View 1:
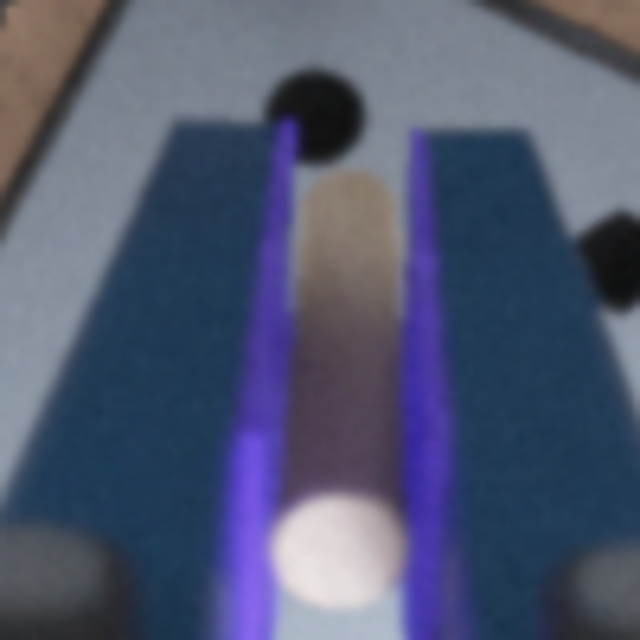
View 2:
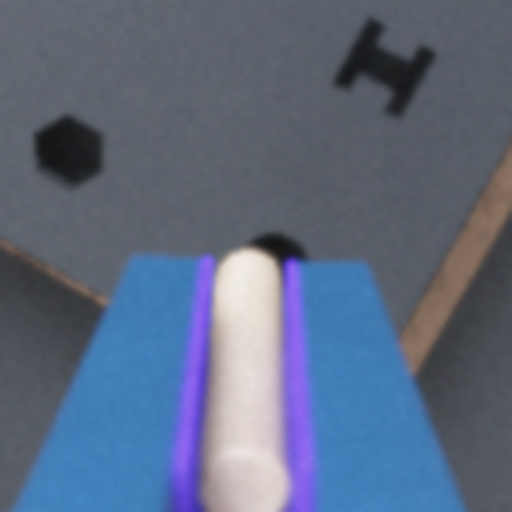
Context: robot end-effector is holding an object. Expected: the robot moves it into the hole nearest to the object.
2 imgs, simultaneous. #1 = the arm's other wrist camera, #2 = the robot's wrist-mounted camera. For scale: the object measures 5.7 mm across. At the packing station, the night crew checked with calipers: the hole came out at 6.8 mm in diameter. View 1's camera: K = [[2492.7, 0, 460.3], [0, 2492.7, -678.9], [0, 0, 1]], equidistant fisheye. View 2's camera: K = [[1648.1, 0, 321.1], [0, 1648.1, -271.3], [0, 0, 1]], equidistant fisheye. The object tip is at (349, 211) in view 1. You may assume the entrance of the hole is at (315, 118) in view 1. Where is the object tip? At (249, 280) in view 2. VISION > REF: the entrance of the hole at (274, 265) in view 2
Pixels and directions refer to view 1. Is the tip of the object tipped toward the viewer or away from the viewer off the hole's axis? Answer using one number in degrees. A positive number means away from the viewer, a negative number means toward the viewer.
1

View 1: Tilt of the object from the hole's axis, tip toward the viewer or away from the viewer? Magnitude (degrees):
1 deg away

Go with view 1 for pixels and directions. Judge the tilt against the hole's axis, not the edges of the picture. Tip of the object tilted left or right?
Right

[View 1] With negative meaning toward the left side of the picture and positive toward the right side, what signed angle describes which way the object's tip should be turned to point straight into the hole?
-5°

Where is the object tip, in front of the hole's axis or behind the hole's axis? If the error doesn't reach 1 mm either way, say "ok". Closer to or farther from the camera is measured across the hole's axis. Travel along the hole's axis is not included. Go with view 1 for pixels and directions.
behind

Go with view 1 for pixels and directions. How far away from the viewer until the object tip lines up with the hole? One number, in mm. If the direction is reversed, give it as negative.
-2.4

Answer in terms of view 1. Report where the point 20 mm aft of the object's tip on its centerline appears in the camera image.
(346, 324)

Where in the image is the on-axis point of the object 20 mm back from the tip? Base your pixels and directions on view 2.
(247, 350)

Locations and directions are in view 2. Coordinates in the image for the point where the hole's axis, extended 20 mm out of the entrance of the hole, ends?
(253, 326)

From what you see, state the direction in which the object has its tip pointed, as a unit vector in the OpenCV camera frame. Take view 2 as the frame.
[-0.04, 0.05, 1.00]

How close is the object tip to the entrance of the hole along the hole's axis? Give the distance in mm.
13.3 mm

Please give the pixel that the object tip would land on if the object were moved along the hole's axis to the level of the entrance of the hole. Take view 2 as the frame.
(263, 243)

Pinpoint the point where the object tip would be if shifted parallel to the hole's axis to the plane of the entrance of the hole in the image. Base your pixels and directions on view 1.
(332, 150)

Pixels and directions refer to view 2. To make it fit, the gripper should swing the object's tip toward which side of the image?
Right

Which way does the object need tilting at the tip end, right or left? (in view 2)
Right
